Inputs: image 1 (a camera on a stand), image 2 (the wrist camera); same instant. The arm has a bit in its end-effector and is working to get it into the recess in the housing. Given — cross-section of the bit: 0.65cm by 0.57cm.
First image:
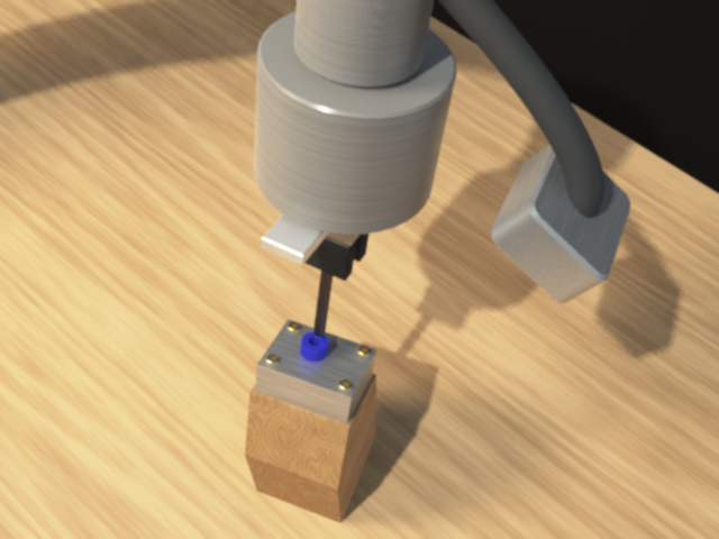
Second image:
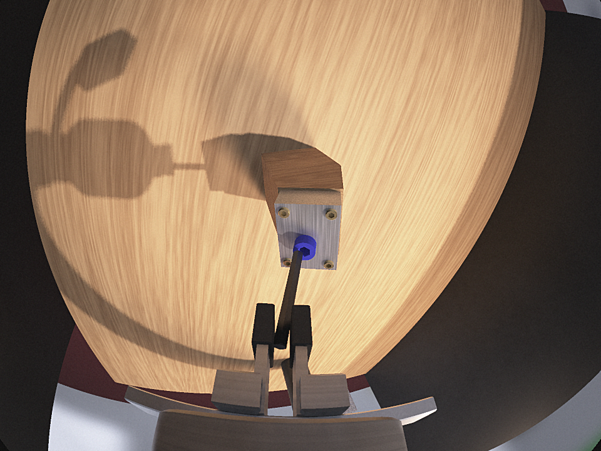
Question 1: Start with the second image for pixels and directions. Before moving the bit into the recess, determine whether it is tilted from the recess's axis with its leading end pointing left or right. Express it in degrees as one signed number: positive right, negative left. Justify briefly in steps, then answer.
Leading end at (298, 253)
50 mm back along its center line: (283, 326)
If it were straight, that would be at (283, 325)
The difference has a component of 0.3 px right
At about 2.28 px/mm, that's 0.3 / 2.28 = 0.1 mm
Its back end leans asin(0.1 / 50) = 0° that way
Final answer: 0
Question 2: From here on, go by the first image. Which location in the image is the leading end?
(318, 333)
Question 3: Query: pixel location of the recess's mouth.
(315, 340)
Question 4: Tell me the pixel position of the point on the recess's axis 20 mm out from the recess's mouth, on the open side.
(319, 310)
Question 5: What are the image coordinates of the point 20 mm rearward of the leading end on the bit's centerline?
(323, 302)
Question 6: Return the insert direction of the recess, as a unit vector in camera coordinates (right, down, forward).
[-0.13, 0.78, 0.61]
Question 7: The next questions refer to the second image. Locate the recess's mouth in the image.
(304, 251)
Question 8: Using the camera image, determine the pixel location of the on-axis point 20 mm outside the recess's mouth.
(299, 275)
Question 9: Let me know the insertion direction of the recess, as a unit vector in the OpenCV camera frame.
[0.12, -0.53, 0.84]
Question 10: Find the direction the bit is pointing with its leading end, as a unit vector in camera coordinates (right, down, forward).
[0.12, -0.53, 0.84]
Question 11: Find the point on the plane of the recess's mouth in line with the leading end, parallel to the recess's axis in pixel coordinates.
(298, 251)
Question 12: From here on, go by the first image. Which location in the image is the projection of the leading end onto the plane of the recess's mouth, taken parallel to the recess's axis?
(318, 337)
